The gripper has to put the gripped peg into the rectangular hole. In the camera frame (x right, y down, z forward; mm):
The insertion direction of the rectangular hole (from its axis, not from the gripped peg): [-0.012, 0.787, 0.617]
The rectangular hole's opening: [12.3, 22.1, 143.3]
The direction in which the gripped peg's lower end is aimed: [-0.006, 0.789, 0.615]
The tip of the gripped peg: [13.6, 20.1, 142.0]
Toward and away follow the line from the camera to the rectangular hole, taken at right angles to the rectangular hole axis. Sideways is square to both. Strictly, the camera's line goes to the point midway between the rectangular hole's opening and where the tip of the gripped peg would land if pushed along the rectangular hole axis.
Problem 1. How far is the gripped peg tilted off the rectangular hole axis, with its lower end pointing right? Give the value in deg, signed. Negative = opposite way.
0

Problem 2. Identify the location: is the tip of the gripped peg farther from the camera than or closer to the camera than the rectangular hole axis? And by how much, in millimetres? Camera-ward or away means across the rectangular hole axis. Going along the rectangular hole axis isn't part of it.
0.3 mm farther

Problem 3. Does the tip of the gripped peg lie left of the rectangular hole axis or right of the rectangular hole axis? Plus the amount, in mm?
1.2 mm right
